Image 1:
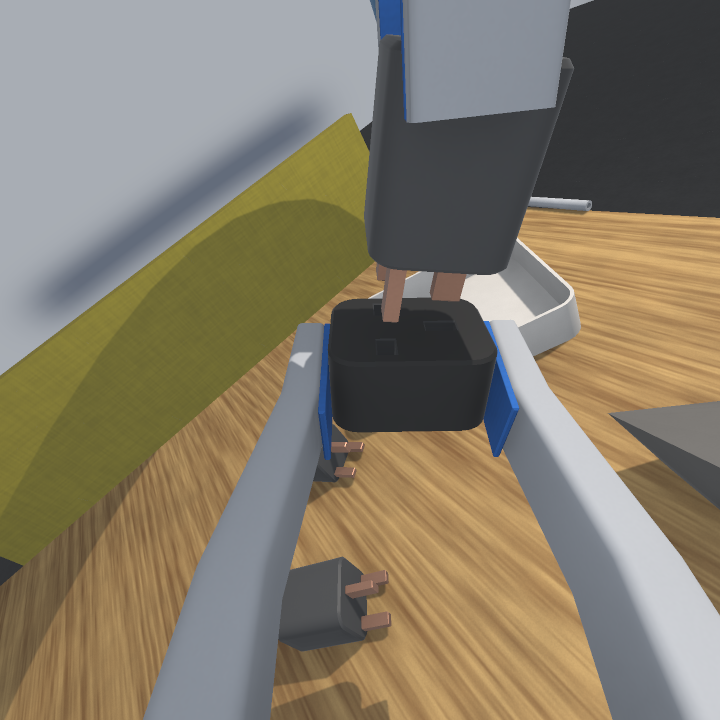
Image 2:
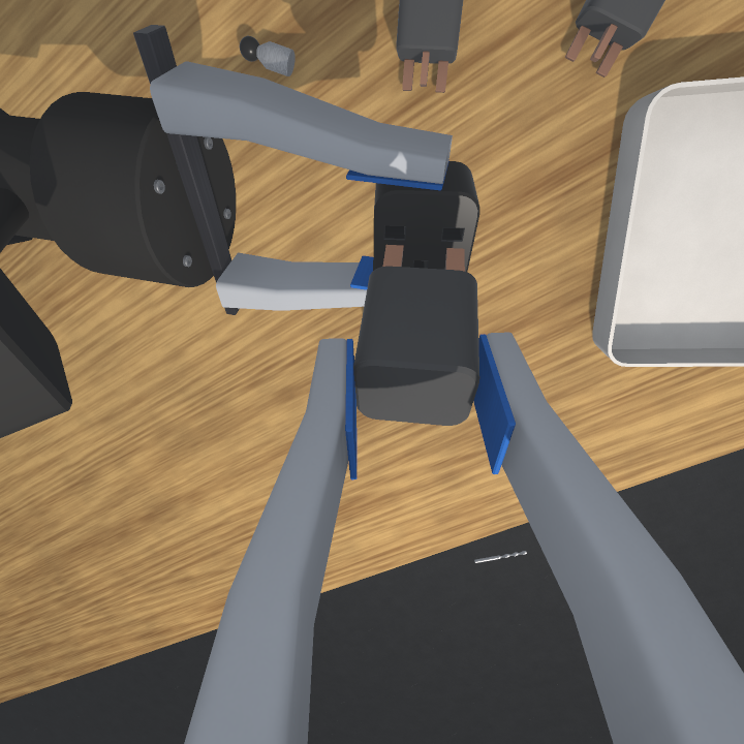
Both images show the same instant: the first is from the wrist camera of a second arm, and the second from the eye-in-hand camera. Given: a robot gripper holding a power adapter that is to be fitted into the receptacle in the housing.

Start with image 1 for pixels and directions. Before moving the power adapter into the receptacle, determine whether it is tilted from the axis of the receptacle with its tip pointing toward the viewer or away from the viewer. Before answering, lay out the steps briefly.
Tip at x=418, y=296
30 mm back along its center line: x=439, y=189
If it were straight, that would be at x=426, y=186
The difference has a component of 1.8 px toward the viewer
At about 0.97 px/mm, that's 1.8 / 0.97 = 1.9 mm
Its tail end leans asin(1.9 / 30) = 4° that way, so its tip points away from the viewer
=> away

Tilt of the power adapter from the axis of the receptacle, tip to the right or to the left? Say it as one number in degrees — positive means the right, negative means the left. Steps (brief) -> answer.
Tip at x=418, y=296
30 mm back along its center line: x=439, y=189
If it were straight, that would be at x=426, y=186
The difference has a component of 13.3 px to the right
At about 4.13 px/mm, that's 13.3 / 4.13 = 3.2 mm
Its tail end leans asin(3.2 / 30) = 6° that way, so its tip points to the left
=> -6

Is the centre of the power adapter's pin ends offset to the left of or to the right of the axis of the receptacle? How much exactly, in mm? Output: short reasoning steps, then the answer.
Tip at x=418, y=296, receptacle at x=415, y=326
Gap along the axis ≈ 9.5 mm
Pushed straight in, it lands at x=416, y=325
Its miss has a component of 0.6 px to the right
Scale that way ≈ 3.35 px/mm
Offset = 0.6 / 3.35 = 0.2 mm
=> right, 0.2 mm
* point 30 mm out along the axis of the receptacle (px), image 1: x=423, y=225
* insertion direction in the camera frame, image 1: [0.01, 0.82, 0.58]
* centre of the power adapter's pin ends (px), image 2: x=423, y=270
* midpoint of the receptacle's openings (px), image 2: x=421, y=255
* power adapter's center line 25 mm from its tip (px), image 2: x=419, y=318
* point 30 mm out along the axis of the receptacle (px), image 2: x=424, y=304
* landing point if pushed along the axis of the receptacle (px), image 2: x=422, y=255

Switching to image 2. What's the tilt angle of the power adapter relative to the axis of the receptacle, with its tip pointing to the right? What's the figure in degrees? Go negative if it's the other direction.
+5

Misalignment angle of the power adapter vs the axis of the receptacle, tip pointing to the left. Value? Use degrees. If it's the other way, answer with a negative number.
-5
